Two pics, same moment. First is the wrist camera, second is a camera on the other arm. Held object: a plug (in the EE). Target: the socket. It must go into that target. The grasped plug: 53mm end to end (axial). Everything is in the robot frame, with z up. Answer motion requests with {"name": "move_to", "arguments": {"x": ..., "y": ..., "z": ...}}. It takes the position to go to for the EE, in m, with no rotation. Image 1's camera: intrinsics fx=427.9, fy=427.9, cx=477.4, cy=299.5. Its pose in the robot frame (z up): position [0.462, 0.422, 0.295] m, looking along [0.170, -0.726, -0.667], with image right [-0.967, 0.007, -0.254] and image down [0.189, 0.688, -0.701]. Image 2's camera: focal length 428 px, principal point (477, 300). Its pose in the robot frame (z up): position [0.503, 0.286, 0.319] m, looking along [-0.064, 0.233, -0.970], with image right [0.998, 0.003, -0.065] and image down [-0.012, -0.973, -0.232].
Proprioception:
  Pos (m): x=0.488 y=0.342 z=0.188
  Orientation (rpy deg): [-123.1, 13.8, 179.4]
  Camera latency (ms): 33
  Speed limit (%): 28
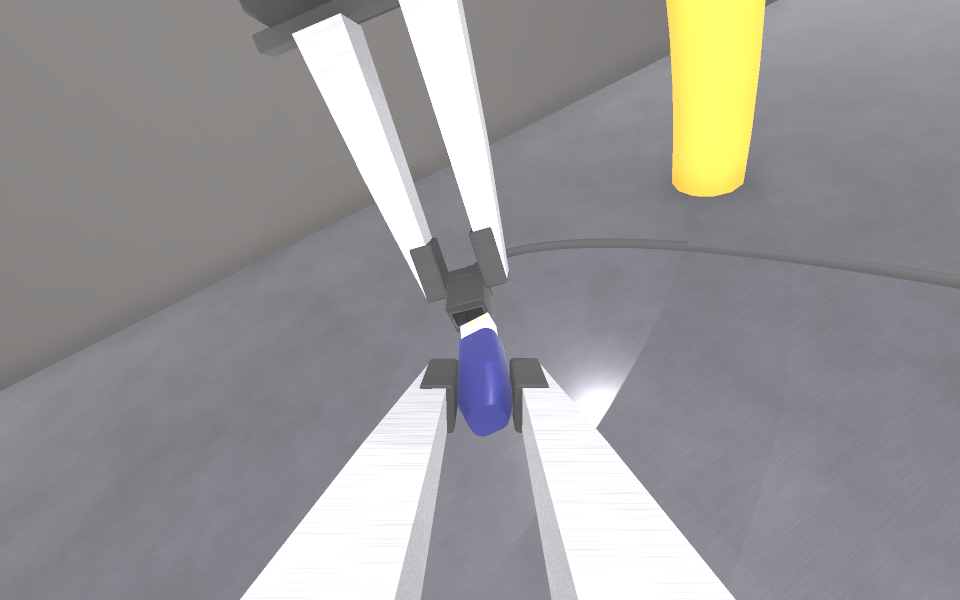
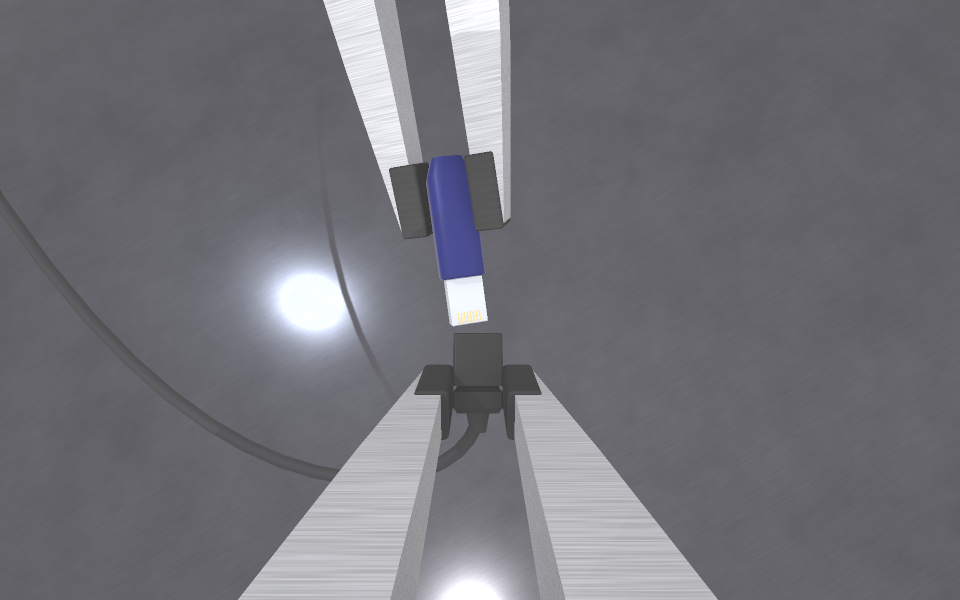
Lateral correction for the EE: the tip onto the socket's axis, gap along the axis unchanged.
{"name": "move_to", "arguments": {"x": 0.491, "y": 0.342, "z": 0.189}}
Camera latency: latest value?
33 ms
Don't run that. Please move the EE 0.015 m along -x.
{"name": "move_to", "arguments": {"x": 0.473, "y": 0.342, "z": 0.188}}
